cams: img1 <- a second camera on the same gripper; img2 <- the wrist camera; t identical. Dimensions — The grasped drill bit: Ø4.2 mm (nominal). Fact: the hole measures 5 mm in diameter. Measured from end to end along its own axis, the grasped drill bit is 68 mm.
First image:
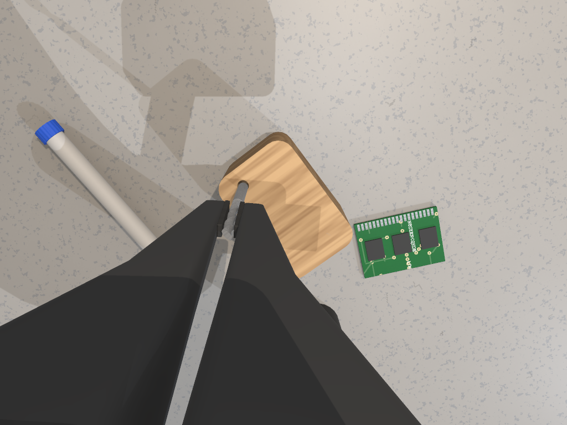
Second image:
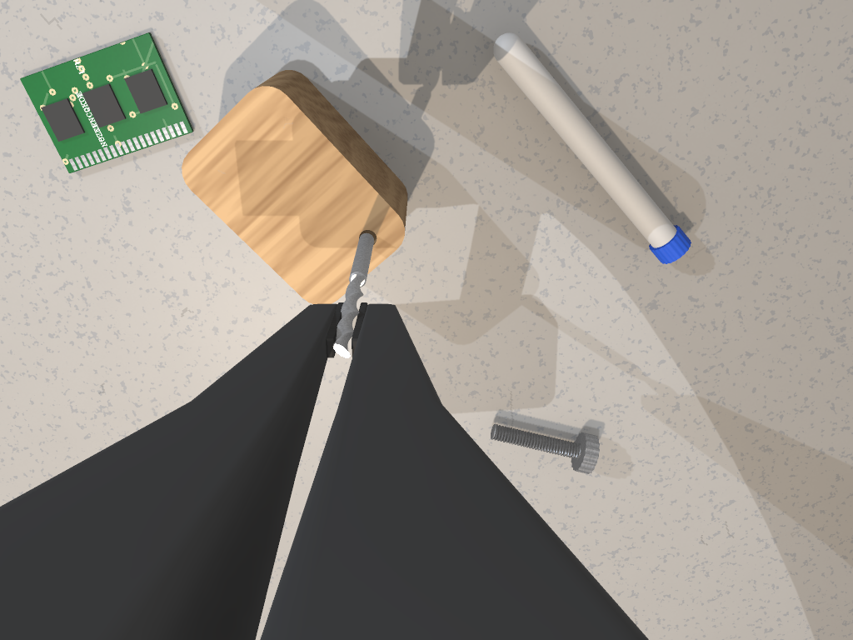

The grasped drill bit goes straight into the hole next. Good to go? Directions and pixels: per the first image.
Yes. It's lined up and straight, so push it straight in.
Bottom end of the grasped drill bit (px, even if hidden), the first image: (243, 187)
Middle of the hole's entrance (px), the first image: (243, 185)
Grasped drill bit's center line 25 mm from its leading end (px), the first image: (238, 200)
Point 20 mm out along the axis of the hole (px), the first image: (239, 196)
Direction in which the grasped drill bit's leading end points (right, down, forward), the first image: [-0.01, -0.26, 0.97]
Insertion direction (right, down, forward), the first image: [-0.01, -0.26, 0.97]
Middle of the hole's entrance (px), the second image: (367, 238)
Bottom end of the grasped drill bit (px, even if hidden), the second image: (366, 239)
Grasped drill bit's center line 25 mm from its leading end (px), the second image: (359, 272)
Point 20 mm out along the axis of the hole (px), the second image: (362, 263)
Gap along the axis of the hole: 2 mm
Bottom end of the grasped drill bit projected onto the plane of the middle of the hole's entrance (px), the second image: (367, 237)
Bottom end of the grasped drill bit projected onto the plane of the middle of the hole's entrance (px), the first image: (243, 186)
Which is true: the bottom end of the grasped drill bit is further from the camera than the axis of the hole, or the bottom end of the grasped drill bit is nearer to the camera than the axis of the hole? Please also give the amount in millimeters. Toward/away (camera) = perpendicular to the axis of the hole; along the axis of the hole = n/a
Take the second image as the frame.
0 mm
